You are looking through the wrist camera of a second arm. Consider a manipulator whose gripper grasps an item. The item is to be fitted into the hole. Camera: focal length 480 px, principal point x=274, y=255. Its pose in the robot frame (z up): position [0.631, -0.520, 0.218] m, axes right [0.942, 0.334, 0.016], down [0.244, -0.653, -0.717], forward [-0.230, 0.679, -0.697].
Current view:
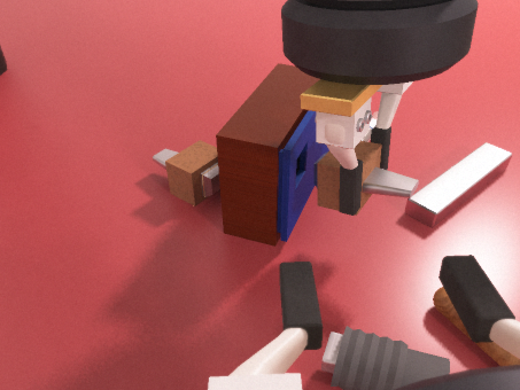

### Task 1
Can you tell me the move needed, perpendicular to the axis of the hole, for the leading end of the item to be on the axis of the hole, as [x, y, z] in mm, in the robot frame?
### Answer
[0.0, 1.1, -1.0]
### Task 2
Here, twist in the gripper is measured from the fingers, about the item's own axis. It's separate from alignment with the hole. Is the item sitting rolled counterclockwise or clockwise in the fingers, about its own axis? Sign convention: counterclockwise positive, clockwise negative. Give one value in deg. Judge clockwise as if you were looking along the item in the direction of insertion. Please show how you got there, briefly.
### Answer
Across its tip, its midline runs from x=318, y=158 to x=318, y=178
Square in the fingers, that would run from x=318, y=158 to x=318, y=178
So it's rolled about 0°
Answer: 0
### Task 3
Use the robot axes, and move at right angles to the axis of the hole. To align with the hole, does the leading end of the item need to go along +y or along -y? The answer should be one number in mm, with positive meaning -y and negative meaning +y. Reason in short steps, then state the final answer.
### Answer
Move toward the bottom of the picture ≈ 0.2 mm, along [0.00, -0.57, -0.82]
Move to the far side ≈ 1.5 mm, along [0.00, 0.82, -0.57]
y: 0.2 × -0.57 + 1.5 × 0.82 = 1.1 mm
Answer: -1.1
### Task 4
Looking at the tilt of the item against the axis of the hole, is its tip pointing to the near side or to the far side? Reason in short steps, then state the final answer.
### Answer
If it were straight, the item would be seen about 79° from end-on
It's seen about 68° from end-on
Its back end leans 79 - 68 = 11° to the near side, so its tip points to the far side
Answer: Far side
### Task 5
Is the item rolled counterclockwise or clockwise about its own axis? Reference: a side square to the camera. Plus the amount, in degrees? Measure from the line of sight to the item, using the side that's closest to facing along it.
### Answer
Counterclockwise, 32°
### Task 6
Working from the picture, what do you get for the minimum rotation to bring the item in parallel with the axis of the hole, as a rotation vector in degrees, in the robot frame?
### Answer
[0, 6, 10]
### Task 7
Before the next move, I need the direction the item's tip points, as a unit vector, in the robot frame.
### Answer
[-0.98, 0.16, -0.11]
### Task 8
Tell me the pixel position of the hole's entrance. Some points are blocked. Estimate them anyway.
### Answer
x=301, y=165
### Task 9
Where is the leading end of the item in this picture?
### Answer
x=318, y=168
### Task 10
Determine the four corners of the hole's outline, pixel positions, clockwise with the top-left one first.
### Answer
x=307, y=142, x=305, y=170, x=295, y=189, x=297, y=159
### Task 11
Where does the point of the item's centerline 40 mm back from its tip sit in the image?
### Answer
x=394, y=184
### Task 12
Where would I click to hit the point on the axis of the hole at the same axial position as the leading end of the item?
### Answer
x=319, y=169
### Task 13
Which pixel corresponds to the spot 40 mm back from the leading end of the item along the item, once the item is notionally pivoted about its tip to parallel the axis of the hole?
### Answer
x=396, y=185
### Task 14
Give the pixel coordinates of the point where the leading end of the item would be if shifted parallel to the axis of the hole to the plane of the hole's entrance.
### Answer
x=301, y=165
